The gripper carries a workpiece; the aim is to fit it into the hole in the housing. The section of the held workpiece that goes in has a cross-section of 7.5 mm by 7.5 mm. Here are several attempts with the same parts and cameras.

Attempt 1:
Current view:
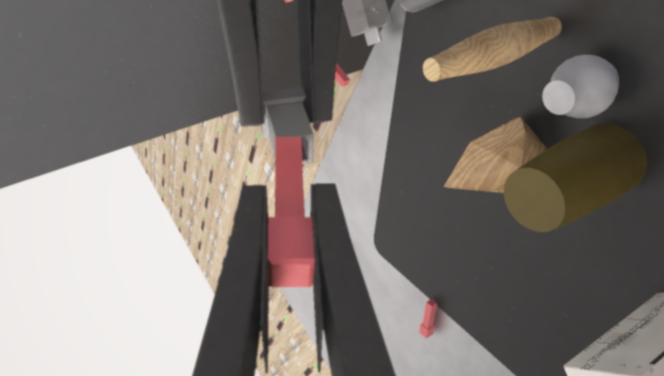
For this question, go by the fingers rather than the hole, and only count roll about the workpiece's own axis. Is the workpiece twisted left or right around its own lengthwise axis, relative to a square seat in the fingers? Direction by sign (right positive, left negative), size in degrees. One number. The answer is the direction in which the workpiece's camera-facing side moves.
+2
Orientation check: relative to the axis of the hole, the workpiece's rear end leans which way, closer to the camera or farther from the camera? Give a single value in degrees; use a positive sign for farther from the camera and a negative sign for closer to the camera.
-3
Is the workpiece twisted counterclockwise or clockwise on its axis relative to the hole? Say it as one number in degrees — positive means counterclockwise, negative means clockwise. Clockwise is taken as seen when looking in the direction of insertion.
-2
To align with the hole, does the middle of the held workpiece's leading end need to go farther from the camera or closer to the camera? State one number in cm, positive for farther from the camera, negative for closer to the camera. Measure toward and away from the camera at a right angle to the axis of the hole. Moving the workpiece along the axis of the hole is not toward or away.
+0.5
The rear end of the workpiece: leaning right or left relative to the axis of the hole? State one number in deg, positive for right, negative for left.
-10
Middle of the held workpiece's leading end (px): [287, 146]
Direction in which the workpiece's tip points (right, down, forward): [-0.01, -0.71, 0.71]

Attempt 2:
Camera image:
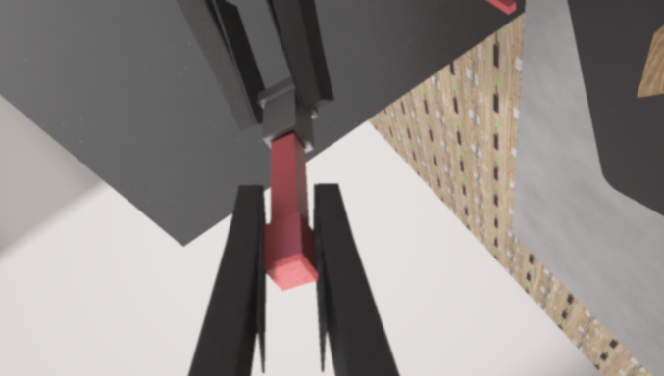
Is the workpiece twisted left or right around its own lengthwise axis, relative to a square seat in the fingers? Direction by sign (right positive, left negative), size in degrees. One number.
-26
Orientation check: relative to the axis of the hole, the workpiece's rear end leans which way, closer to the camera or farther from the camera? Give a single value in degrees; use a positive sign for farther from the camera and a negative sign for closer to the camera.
0
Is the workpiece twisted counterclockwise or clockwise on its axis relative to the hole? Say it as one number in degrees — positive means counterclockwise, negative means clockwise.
-3
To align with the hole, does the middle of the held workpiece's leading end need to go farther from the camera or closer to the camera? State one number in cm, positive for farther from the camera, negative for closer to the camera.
0.0
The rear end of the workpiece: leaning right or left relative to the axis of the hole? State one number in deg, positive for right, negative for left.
0
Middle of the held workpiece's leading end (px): [288, 146]
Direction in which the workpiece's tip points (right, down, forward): [-0.01, -0.71, 0.71]

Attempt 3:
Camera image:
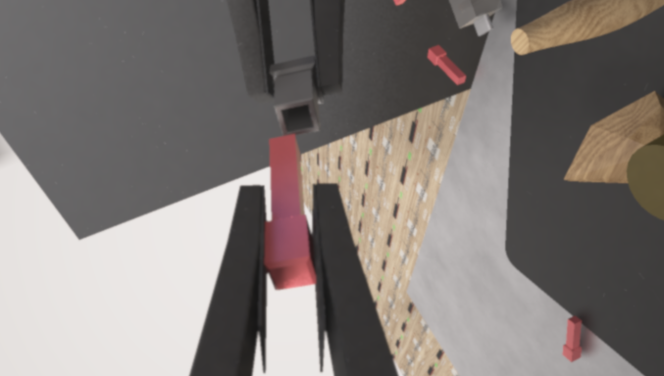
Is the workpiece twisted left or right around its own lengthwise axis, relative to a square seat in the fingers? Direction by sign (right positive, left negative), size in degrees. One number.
-12
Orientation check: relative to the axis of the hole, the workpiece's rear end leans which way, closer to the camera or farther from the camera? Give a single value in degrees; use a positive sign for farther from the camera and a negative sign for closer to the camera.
+4
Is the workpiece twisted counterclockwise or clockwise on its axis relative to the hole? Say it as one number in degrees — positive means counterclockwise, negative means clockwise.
-1
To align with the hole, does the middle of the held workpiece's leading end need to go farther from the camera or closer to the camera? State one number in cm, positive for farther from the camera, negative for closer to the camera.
-0.7
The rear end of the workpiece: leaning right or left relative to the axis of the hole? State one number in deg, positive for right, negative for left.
+2
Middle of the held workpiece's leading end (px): [284, 145]
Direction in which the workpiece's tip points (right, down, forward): [-0.03, -0.72, 0.70]

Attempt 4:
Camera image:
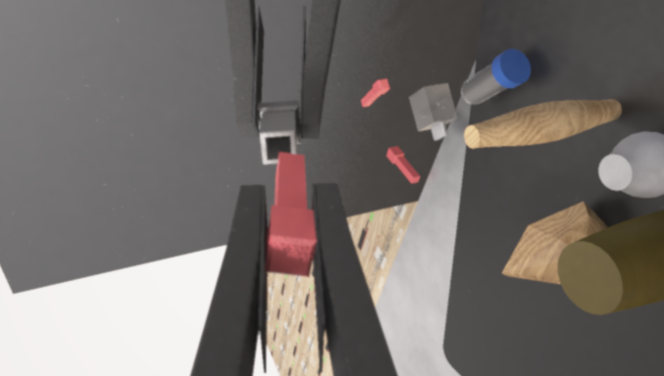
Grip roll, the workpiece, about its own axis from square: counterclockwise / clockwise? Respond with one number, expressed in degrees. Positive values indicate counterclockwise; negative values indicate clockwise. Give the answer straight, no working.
-9
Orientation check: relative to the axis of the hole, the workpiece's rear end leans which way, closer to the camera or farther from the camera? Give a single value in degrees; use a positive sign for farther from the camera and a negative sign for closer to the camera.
0
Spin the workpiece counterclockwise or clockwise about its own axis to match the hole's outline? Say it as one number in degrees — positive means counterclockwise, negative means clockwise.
+12
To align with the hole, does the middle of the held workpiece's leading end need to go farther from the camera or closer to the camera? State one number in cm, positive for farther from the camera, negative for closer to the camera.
0.0
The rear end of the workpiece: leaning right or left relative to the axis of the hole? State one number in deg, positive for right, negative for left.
0
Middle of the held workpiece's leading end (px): [290, 164]
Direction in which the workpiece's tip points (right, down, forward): [0.01, -0.52, 0.85]
